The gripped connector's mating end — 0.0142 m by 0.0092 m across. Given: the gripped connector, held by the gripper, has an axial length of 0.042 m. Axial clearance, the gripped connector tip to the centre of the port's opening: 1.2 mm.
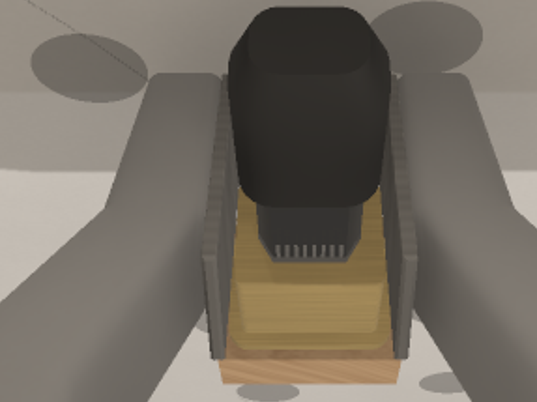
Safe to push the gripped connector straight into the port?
Yes. It's lined up and straight, so push it straight in.
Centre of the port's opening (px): (309, 232)
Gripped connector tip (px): (309, 228)
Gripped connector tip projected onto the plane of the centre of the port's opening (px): (309, 232)
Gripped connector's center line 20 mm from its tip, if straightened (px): (309, 152)
